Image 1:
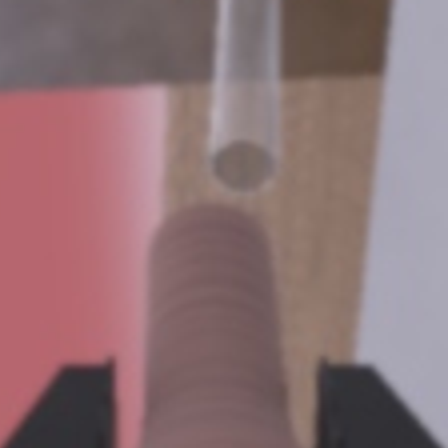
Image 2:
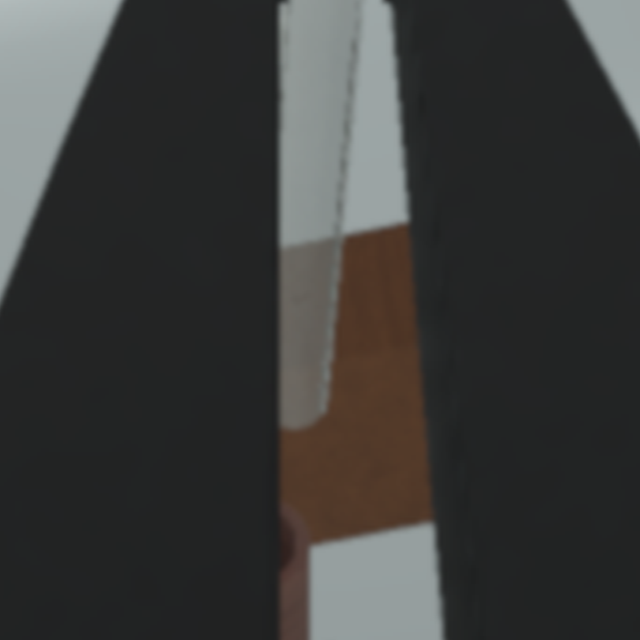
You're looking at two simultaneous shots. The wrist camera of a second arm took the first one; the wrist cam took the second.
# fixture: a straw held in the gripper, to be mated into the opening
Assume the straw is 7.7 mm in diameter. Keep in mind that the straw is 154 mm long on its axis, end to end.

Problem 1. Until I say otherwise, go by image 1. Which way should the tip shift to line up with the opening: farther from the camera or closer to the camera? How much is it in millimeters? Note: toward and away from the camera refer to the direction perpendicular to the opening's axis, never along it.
Closer, 1.3 mm
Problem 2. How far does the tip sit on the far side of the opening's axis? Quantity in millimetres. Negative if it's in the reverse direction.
1.3
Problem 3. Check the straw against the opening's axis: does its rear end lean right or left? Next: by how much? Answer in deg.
Right, 3°
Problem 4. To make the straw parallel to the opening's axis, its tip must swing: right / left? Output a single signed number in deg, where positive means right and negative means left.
3
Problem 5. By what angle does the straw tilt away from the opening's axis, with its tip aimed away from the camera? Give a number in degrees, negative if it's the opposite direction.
3
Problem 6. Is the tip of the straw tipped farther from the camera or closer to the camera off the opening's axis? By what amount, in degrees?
Farther, 3°
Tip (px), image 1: [243, 167]
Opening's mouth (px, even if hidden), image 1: [209, 256]
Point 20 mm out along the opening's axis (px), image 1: [206, 170]
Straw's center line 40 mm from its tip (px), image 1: [248, 19]
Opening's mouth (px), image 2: [256, 542]
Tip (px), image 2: [292, 398]
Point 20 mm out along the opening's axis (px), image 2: [254, 424]
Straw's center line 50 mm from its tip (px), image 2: [318, 58]
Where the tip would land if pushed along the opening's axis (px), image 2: [292, 535]
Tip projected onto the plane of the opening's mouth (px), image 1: [251, 265]
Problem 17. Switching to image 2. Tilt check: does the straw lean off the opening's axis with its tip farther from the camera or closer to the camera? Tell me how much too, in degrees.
Farther, 3°
